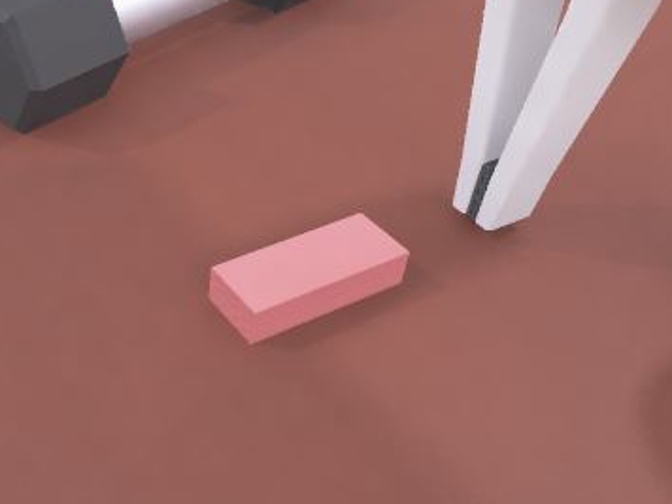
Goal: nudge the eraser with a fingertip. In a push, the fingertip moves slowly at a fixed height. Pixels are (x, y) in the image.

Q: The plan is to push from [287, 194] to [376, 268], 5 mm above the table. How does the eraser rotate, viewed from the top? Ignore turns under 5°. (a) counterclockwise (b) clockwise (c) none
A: b
